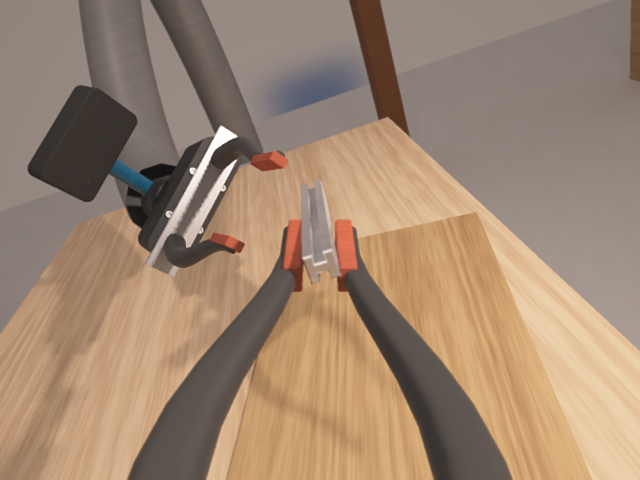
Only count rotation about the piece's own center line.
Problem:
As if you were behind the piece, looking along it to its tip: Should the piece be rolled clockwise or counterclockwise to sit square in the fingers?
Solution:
clockwise
